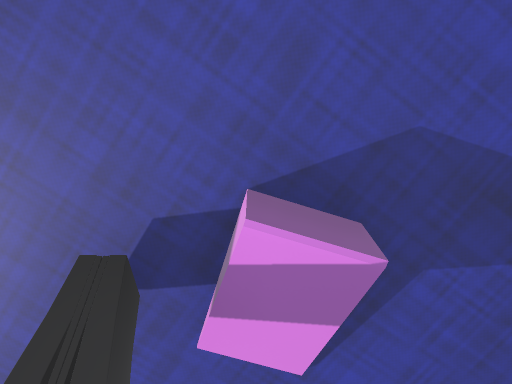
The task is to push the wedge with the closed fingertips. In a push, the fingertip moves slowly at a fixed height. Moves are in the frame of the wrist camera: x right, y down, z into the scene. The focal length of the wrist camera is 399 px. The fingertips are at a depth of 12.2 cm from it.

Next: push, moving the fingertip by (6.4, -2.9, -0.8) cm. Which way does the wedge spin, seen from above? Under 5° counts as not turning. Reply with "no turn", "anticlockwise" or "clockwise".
clockwise

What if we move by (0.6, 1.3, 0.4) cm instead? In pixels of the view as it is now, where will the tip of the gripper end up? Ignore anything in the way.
(133, 315)
